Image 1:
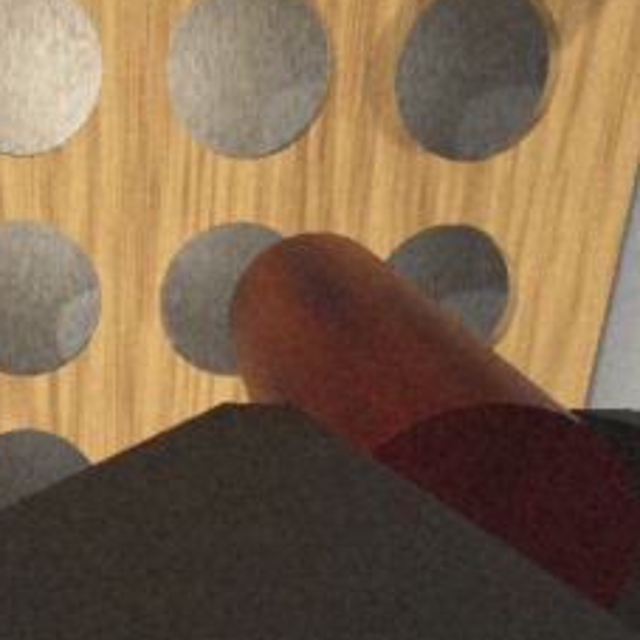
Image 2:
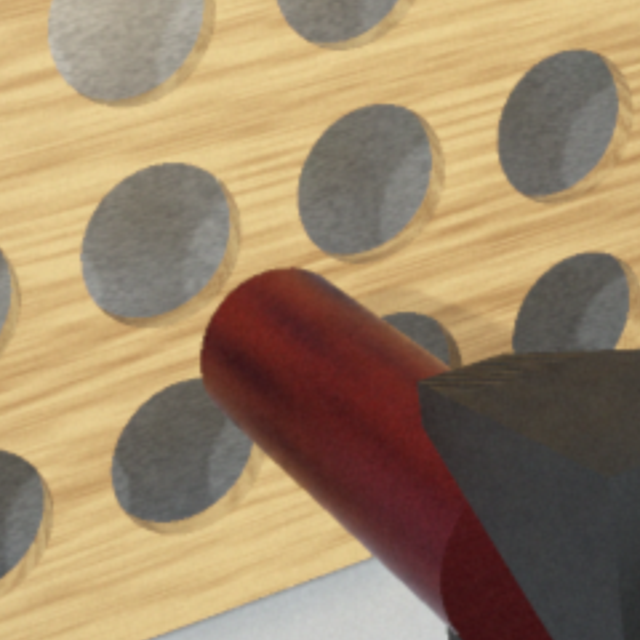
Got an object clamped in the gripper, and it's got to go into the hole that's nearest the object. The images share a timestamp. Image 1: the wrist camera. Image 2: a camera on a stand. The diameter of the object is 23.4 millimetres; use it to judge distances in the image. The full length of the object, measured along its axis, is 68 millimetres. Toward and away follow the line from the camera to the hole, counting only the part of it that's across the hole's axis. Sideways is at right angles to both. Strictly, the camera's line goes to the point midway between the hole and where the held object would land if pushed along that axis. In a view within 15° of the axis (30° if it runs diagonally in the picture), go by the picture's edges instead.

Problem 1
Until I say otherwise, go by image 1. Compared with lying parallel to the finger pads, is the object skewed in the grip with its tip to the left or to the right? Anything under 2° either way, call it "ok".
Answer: ok
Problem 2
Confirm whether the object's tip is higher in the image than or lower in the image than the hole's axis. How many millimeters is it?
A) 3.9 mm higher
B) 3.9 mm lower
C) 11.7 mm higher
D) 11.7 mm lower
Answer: A
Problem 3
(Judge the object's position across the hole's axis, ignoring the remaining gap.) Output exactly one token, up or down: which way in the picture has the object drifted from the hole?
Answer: up
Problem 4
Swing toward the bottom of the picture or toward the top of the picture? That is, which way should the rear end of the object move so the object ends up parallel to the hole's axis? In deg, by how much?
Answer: Up, 1°
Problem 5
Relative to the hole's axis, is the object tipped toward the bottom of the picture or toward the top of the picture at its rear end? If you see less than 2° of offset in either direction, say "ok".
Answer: ok
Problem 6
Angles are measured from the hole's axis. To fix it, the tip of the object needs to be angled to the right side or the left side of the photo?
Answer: It needs to be angled to the left side.
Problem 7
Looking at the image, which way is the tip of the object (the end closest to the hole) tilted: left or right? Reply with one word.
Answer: right
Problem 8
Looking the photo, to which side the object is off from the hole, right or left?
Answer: Right
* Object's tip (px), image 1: (311, 318)
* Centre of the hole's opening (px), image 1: (235, 301)
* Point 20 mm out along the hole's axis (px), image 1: (257, 330)
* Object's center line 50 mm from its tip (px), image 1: (407, 457)
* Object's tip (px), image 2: (277, 348)
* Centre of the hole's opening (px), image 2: (162, 246)
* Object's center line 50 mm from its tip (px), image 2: (452, 492)
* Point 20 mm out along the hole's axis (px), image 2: (218, 294)
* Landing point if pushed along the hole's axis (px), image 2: (191, 272)
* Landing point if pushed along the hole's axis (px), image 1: (270, 277)
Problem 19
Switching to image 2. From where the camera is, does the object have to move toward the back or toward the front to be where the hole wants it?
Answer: front
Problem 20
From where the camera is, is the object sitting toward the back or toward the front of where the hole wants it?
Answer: back
